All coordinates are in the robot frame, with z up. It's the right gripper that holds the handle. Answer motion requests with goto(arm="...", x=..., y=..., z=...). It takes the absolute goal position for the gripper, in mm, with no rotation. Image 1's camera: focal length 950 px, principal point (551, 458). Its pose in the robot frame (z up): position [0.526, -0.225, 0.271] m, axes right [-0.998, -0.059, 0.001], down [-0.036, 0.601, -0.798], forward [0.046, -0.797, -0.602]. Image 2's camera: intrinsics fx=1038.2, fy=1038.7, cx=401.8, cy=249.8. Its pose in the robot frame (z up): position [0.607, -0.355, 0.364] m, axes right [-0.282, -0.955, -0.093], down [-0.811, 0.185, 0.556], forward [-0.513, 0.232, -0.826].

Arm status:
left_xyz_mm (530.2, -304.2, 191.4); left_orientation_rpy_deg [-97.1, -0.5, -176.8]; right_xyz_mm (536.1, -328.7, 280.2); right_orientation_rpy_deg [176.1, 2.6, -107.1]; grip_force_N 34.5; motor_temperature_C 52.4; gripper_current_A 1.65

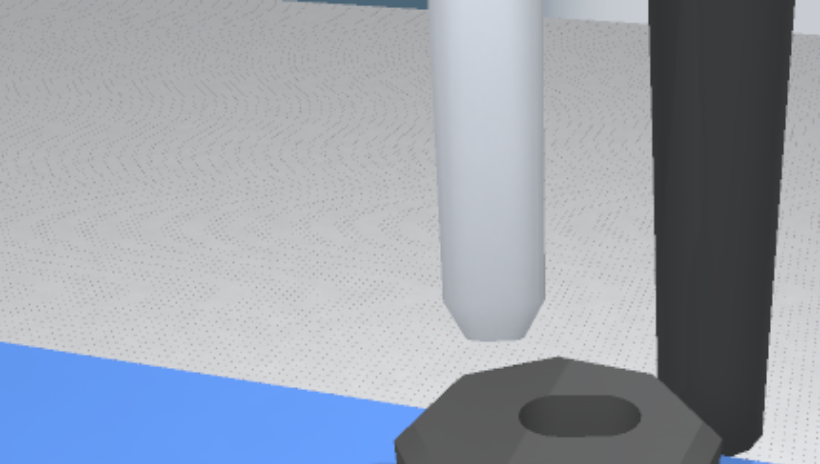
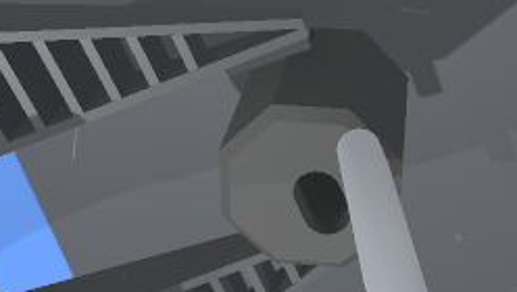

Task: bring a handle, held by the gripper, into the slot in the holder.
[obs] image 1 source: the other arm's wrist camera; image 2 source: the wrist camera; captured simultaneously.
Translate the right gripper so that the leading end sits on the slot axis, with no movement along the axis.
goto(arm="right", x=526.7, y=-318.7, z=281.0)

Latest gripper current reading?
1.65 A
